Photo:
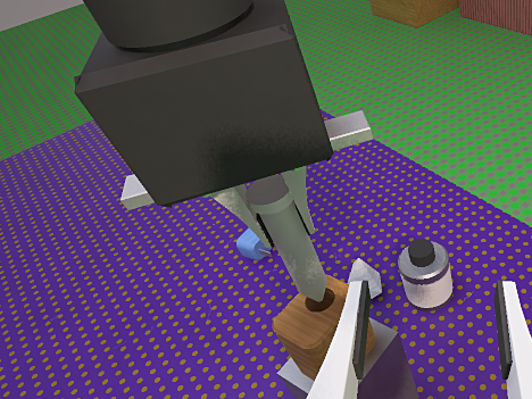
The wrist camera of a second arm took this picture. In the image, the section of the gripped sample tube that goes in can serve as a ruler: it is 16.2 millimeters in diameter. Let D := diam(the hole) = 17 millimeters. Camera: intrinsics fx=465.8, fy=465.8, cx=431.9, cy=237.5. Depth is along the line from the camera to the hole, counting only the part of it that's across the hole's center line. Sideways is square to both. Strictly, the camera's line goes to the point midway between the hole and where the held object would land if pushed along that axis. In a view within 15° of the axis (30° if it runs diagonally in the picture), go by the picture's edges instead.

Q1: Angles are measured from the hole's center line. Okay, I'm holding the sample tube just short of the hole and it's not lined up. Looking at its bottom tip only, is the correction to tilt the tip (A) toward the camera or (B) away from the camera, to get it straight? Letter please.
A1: A
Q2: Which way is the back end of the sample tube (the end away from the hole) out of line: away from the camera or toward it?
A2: Toward it
